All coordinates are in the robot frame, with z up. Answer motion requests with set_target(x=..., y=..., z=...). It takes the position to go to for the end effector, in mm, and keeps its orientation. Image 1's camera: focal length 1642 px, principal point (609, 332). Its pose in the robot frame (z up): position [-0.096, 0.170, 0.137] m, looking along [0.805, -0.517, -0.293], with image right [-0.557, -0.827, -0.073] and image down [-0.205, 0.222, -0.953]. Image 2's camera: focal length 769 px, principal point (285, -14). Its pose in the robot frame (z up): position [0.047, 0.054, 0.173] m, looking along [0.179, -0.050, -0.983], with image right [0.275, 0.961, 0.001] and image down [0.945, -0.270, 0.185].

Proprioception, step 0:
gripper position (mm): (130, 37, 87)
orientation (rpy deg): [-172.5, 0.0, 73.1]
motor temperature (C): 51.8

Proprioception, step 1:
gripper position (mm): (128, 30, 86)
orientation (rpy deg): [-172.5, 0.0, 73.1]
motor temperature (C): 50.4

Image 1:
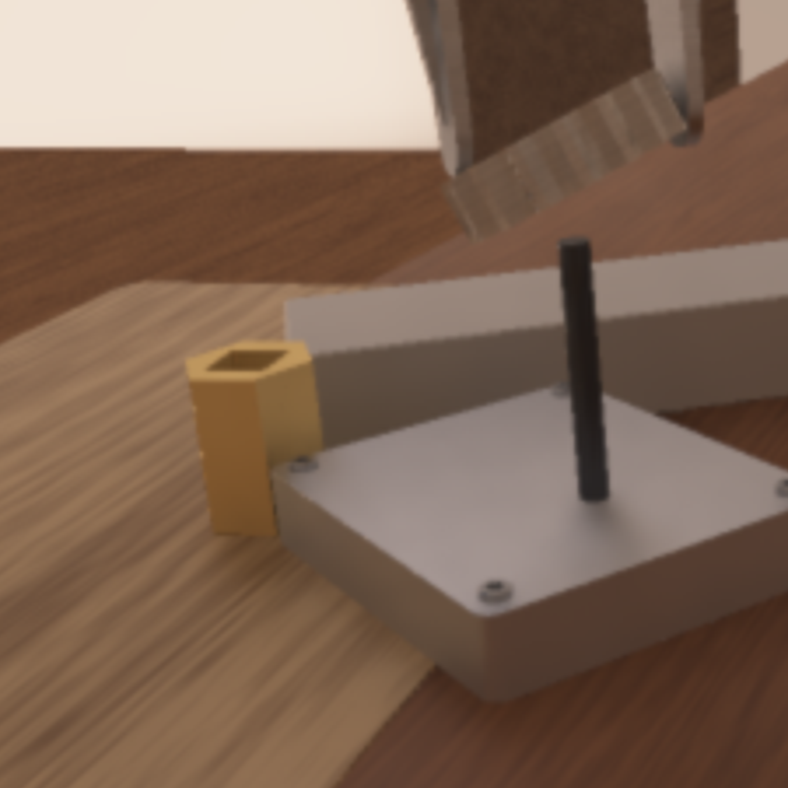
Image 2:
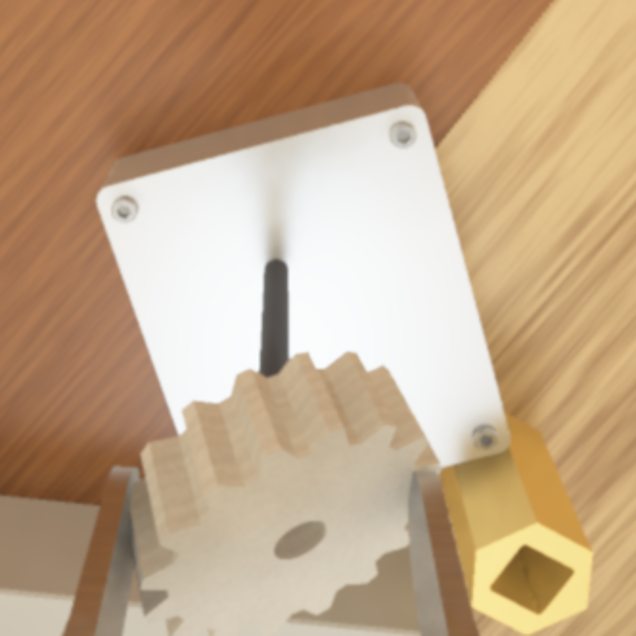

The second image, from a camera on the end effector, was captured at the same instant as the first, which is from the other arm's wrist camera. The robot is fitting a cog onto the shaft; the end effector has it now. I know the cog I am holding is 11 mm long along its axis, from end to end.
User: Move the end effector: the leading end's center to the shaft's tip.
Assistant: set_target(x=134, y=28, z=75)
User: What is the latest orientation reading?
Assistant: [-172.5, 0.0, 73.1]
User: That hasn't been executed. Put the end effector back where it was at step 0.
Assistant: set_target(x=130, y=37, z=87)
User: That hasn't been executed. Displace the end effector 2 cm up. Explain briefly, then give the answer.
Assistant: Now at (128, 30, 86)
Move by (0, 0, 20)
x: 128 + 0 = 128
y: 30 + 0 = 30
z: 86 + 20 = 106
Final answer: set_target(x=128, y=30, z=106)
